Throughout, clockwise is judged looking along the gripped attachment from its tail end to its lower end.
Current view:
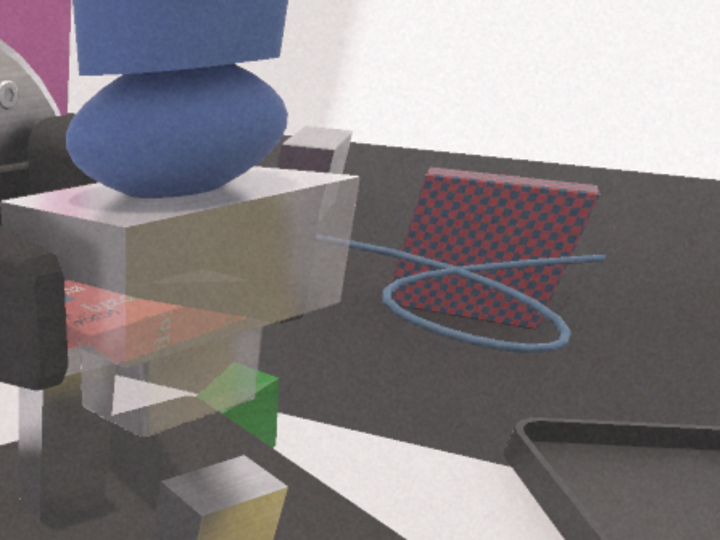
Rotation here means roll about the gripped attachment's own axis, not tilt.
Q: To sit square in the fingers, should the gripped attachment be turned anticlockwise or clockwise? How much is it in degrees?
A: Clockwise, 3°
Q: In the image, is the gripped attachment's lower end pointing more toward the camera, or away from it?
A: Away
